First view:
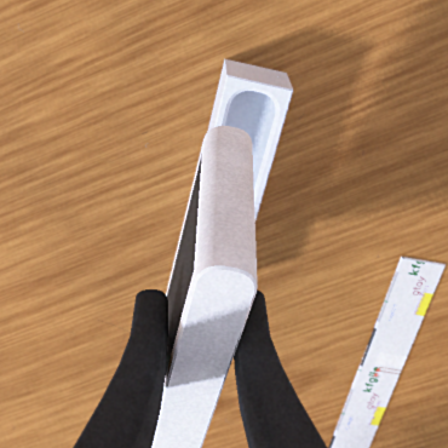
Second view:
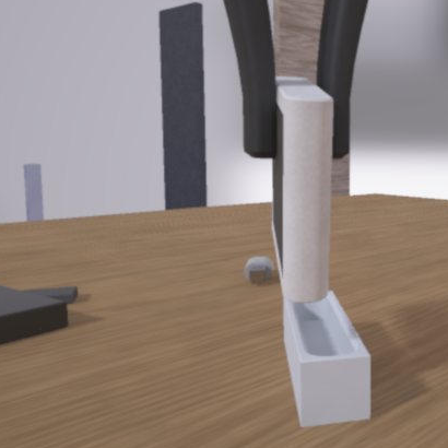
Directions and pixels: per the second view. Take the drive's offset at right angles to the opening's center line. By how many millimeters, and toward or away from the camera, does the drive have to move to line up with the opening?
1.9 mm away from the camera.

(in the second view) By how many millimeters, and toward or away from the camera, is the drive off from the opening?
1.9 mm toward the camera.

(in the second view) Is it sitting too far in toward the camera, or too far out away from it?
Too far in toward the camera

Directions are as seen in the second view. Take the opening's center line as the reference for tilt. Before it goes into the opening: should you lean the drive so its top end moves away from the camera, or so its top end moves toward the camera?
away

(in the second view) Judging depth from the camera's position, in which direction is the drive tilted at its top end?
Toward the camera's position

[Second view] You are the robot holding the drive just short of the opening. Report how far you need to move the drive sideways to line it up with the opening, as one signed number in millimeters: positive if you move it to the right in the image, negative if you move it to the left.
+7.3 mm

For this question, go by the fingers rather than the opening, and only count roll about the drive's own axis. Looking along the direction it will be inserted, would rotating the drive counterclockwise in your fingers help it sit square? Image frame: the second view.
Yes

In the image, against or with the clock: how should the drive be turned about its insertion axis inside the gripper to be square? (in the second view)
against the clock

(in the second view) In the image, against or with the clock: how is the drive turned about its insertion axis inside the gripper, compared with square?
with the clock
